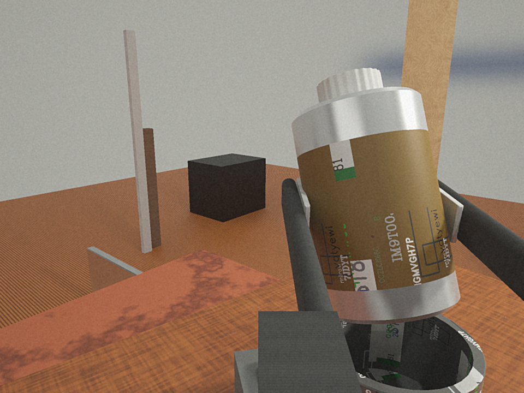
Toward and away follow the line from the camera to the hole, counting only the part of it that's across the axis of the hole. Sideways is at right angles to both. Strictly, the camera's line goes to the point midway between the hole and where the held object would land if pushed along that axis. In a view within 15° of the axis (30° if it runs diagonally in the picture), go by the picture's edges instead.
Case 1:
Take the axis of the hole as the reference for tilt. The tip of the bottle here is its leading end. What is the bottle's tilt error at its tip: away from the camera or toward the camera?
The tip is off by 14° toward the camera.

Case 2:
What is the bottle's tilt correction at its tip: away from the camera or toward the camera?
The tip needs 14° away from the camera.

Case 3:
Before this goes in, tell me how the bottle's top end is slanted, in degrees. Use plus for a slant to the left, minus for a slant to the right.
+16°

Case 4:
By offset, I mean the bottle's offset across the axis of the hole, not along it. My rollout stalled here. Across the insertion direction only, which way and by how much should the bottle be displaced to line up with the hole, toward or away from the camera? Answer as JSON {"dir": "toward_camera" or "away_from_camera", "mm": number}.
{"dir": "toward_camera", "mm": 2.8}

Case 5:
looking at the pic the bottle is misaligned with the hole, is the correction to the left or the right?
to the right
